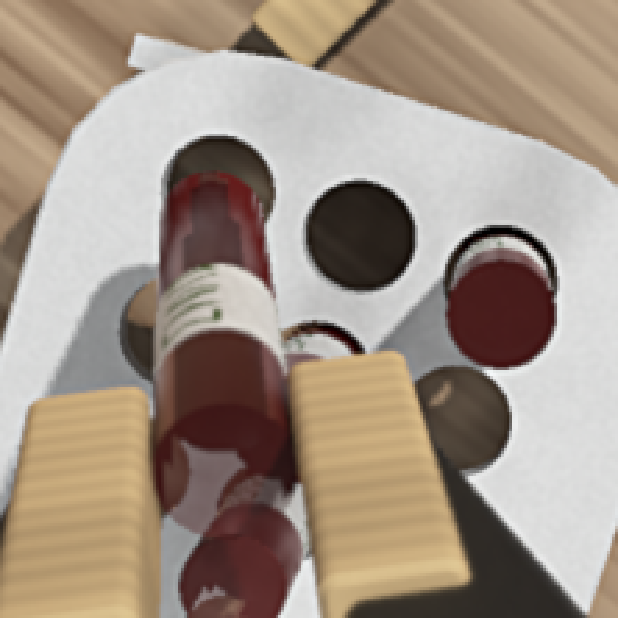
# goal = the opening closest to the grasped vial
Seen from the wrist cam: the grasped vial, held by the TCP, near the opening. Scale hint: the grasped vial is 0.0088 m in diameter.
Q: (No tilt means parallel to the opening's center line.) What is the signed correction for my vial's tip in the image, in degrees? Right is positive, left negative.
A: 8°
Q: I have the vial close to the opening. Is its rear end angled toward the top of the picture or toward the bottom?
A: Bottom
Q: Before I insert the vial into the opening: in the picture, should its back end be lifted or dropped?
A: Lifted
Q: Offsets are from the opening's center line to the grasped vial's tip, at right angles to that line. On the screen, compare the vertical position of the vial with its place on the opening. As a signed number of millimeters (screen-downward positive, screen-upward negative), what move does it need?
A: -1 mm
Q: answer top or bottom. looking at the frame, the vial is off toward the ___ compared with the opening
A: bottom
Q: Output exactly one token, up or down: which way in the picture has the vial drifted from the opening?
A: down
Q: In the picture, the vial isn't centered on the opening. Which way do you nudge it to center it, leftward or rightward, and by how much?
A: Leftward, 2 mm
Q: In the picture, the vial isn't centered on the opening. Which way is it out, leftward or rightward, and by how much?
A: Rightward, 2 mm
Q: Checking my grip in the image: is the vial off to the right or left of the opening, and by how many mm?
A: Right, 2 mm
